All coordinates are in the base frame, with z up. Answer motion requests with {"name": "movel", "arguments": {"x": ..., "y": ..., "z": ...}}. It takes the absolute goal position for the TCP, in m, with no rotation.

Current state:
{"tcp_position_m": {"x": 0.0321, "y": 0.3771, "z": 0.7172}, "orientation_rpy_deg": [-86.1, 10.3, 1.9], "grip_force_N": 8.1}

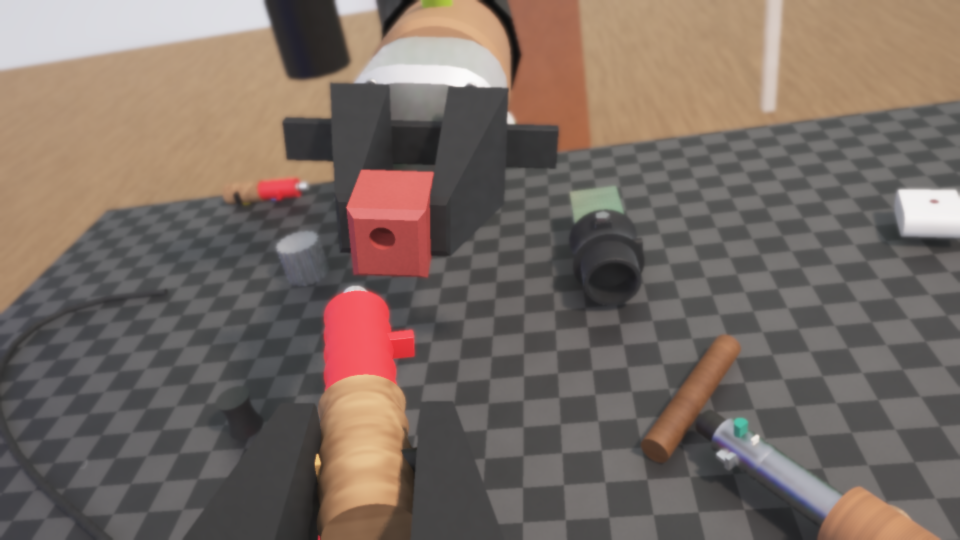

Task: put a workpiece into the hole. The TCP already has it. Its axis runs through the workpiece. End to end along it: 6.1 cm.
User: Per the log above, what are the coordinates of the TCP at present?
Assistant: {"x": 0.0321, "y": 0.3771, "z": 0.7172}
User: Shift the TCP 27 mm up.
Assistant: {"name": "movel", "arguments": {"x": 0.0321, "y": 0.3771, "z": 0.7442}}
